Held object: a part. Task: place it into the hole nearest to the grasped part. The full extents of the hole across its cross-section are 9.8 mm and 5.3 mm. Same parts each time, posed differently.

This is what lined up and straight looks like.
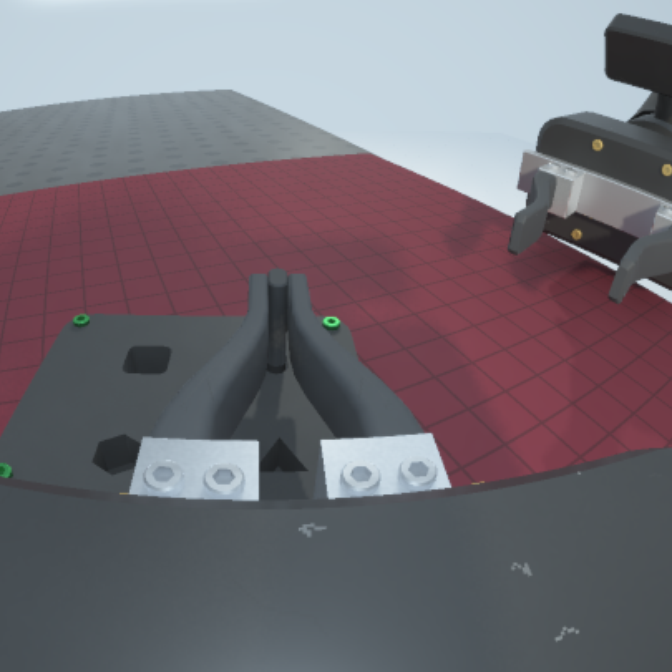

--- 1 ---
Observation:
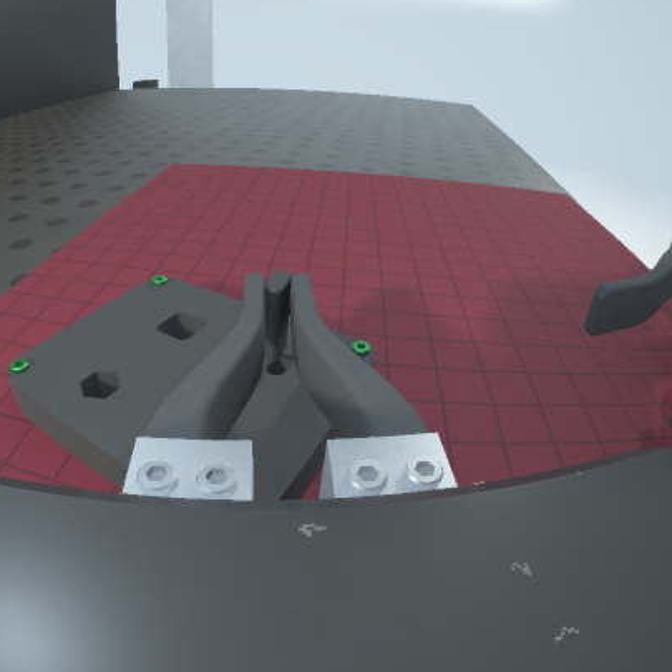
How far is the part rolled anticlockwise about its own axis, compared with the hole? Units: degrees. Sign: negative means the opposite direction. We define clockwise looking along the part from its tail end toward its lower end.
7
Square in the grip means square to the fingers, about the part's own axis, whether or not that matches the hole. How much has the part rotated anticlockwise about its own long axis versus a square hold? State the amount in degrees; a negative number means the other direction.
-25
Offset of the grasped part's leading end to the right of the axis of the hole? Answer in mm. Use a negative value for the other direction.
-1.5
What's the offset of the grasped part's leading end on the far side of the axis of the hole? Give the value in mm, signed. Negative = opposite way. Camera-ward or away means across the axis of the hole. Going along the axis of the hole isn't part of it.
0.6
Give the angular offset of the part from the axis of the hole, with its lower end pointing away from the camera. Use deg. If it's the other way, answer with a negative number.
8
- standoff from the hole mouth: 3.9 mm

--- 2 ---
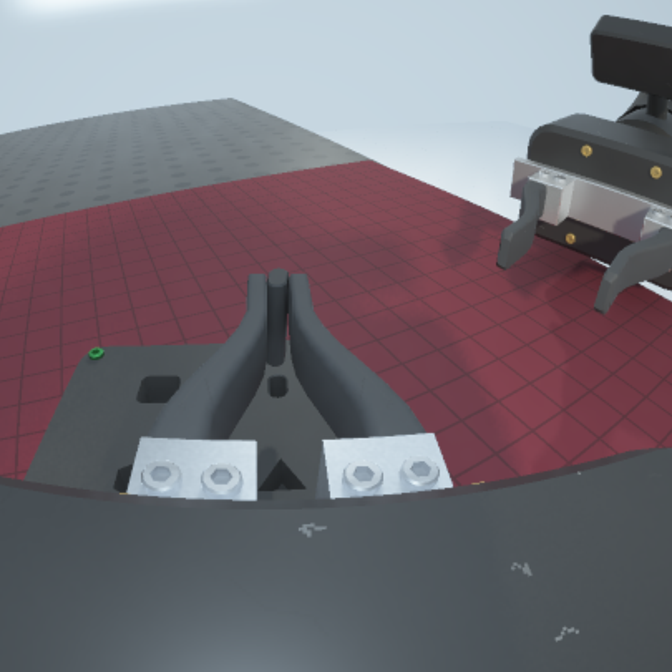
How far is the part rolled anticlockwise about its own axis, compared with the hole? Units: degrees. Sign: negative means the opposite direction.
-9
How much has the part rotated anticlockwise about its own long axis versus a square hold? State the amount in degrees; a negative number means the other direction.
-9
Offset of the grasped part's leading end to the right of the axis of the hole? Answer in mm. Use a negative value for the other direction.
0.0
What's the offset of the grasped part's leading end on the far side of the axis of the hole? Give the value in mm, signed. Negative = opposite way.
-3.9
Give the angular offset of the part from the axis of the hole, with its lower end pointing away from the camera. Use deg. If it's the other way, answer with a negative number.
0
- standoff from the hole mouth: 13.8 mm

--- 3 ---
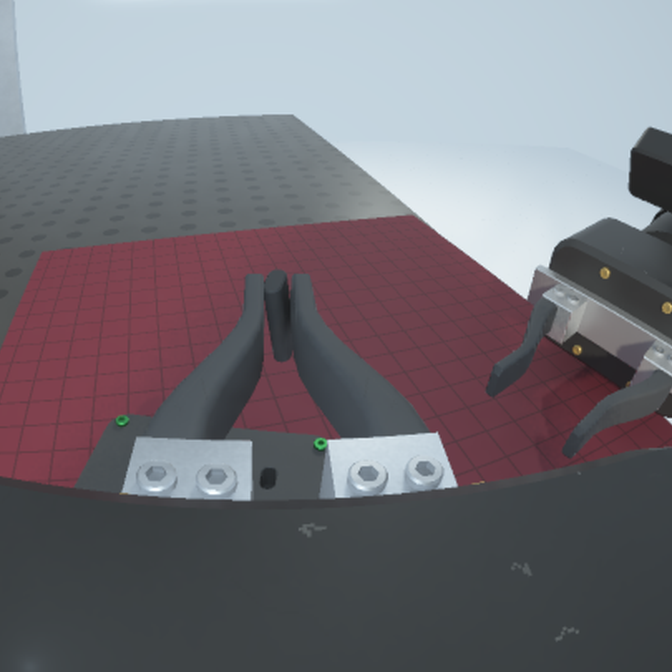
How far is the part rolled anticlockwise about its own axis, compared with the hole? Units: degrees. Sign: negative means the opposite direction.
-9
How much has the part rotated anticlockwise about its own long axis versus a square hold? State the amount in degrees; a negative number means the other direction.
-17
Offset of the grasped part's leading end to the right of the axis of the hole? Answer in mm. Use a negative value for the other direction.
4.7
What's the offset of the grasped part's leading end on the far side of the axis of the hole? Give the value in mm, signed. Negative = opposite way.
0.6
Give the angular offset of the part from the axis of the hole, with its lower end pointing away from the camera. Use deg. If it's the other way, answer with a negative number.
9
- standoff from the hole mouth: 55.9 mm

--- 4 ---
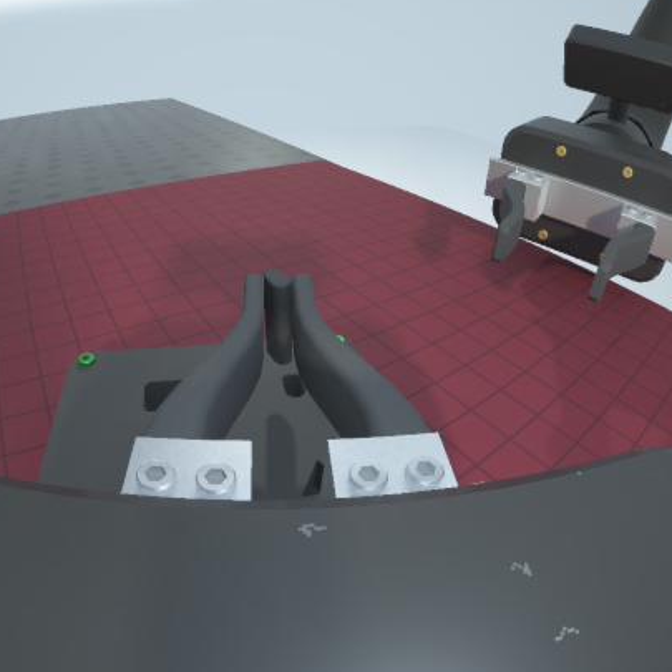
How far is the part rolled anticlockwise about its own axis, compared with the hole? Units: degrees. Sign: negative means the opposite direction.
18
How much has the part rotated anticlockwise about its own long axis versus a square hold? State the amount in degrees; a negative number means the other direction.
26
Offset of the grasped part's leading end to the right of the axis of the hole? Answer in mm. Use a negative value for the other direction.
-4.4
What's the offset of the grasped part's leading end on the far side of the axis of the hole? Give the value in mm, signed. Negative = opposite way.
1.1
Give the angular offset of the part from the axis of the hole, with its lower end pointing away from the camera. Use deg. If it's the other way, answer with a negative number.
3
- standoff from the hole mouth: 9.5 mm

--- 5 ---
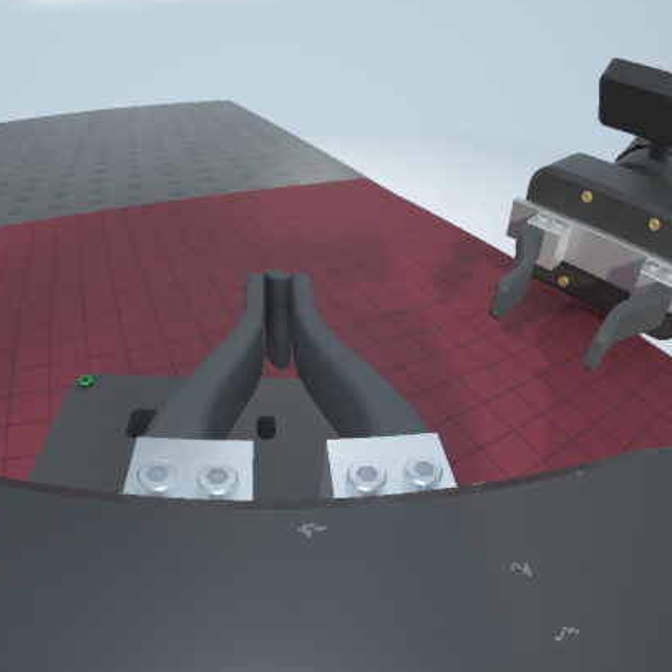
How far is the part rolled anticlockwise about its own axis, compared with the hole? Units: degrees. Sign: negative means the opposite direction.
22
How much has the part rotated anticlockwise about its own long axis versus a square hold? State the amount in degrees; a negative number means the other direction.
22
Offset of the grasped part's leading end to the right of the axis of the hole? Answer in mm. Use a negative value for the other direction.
3.0
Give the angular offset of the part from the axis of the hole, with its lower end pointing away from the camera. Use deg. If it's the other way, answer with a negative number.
-8
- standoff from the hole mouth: 25.2 mm

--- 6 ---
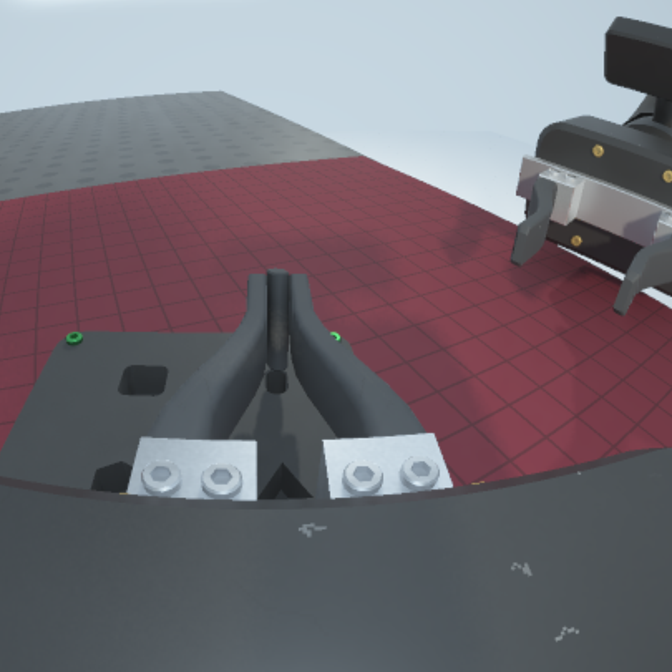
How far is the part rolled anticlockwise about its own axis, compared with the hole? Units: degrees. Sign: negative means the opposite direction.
8
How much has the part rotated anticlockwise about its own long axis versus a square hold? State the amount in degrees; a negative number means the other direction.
9
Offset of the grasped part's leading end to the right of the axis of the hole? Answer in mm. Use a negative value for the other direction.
0.0
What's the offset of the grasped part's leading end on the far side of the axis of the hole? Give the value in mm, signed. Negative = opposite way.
-0.2
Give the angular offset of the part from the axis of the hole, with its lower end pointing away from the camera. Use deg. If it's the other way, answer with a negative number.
-20
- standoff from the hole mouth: 5.4 mm

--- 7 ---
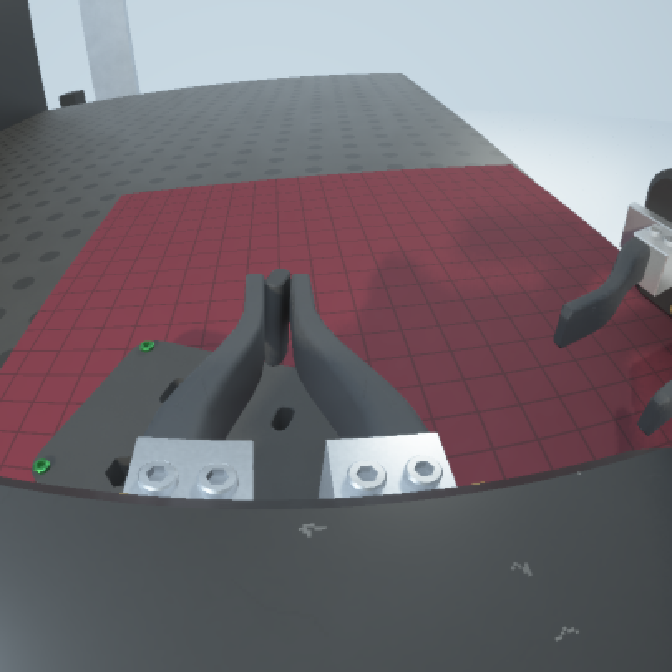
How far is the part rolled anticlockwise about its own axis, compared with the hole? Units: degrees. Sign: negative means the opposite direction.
0
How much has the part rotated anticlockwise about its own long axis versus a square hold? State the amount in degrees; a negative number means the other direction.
-22
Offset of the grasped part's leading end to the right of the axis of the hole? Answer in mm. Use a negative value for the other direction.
0.0
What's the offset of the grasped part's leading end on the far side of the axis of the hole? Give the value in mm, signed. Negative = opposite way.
0.1
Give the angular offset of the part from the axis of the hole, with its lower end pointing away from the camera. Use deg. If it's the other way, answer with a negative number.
-3
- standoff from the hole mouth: 24.6 mm
